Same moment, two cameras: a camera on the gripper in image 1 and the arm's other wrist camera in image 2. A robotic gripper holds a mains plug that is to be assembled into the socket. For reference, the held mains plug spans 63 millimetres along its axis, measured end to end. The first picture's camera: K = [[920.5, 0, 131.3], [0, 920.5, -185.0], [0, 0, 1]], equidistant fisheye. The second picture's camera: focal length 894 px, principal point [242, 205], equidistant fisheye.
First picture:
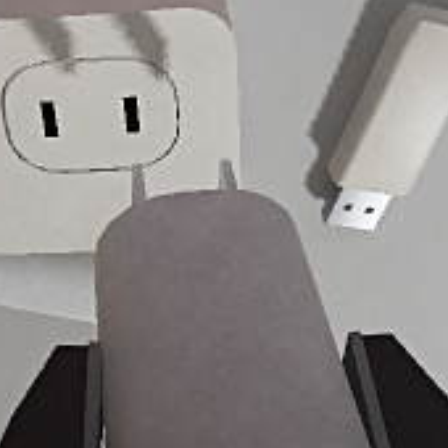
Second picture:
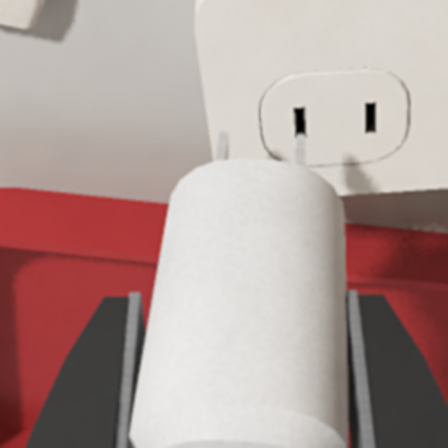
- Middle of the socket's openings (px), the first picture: [90, 117]
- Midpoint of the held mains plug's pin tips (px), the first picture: [180, 177]
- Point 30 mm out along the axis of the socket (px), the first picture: [81, 251]
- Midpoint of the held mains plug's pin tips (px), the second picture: [262, 146]
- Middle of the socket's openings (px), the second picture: [335, 120]
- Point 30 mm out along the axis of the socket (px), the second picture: [351, 239]
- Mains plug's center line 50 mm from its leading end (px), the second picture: [243, 395]
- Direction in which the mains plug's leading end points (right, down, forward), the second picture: [0.06, -0.68, 0.73]
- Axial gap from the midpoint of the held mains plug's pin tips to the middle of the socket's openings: 1.10 cm
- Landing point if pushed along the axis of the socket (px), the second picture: [261, 106]
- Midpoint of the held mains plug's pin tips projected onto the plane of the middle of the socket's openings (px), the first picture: [176, 133]
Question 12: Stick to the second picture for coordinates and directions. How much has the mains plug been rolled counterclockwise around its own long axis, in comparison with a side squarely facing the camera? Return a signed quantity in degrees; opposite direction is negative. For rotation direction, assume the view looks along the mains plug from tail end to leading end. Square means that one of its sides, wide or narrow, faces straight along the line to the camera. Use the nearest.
2.9
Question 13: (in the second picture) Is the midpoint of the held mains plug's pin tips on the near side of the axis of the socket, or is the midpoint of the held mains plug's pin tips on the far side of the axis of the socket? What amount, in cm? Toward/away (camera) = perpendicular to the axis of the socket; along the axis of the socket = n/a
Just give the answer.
Near side, 0.44 cm
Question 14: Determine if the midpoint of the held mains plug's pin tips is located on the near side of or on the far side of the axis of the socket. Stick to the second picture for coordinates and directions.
Near side
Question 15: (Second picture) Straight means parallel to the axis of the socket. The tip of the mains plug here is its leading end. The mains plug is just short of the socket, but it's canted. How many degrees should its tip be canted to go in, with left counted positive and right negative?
+4.0°
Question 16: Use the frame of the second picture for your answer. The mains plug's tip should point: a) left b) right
a
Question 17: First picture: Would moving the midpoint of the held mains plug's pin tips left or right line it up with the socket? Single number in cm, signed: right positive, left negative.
-1.33
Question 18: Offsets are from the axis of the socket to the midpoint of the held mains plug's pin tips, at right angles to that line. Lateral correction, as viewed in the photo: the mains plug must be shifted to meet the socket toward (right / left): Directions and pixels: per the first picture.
Left
